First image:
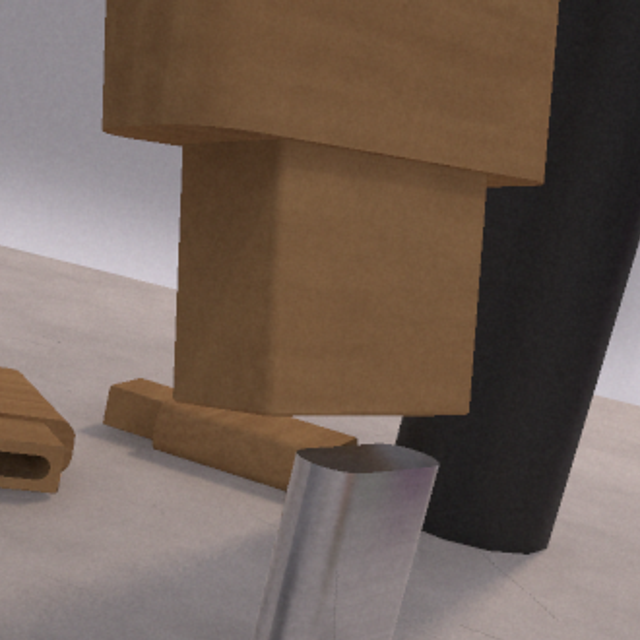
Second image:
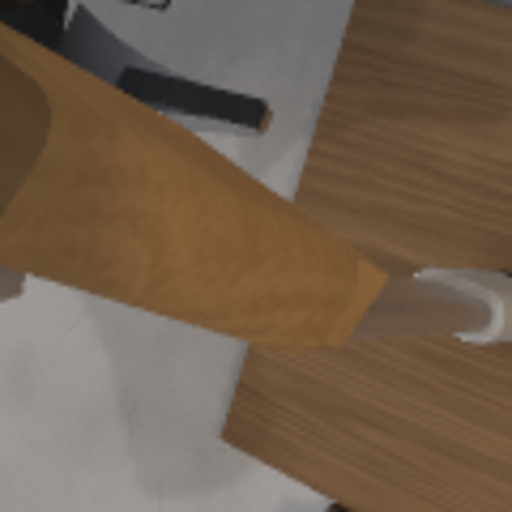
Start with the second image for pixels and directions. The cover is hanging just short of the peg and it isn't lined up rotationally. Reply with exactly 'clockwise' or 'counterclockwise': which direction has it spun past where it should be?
clockwise
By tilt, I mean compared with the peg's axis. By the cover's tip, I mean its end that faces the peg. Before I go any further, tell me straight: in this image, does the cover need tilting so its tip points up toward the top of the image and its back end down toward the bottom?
Yes
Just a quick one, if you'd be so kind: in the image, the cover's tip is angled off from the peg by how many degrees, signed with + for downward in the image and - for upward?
+12°
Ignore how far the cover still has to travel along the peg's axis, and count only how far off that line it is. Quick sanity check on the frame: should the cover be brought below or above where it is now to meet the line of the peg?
Below
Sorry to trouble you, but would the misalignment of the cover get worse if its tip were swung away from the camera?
Yes
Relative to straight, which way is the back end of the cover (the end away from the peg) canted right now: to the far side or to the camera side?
Camera side
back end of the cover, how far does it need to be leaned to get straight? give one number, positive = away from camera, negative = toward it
+4°
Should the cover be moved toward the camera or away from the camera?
away from the camera
